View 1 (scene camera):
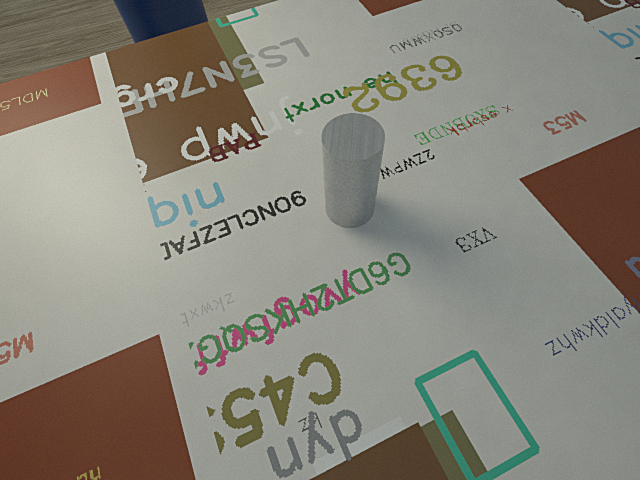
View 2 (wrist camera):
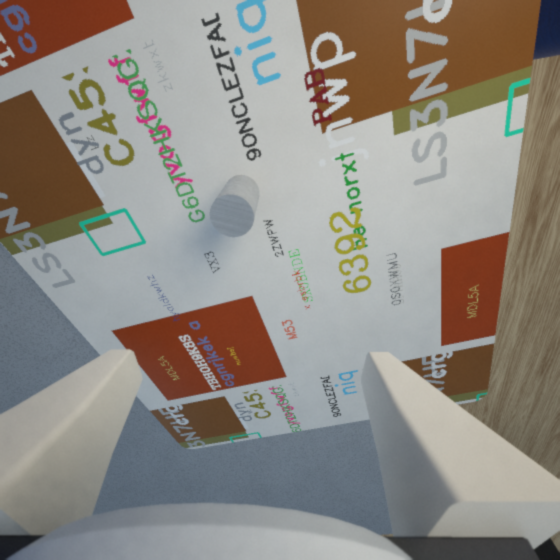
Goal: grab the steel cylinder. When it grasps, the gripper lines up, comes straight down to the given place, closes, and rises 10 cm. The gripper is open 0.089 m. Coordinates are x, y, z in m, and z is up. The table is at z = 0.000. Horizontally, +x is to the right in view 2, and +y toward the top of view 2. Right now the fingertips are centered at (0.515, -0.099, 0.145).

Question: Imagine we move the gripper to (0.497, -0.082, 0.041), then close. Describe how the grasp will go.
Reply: It's held firmly, and lifts cleanly.

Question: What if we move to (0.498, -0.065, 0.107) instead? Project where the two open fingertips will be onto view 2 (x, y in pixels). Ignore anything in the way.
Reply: (117, 245) and (316, 248)

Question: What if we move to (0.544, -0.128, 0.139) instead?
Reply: (222, 396) and (411, 398)
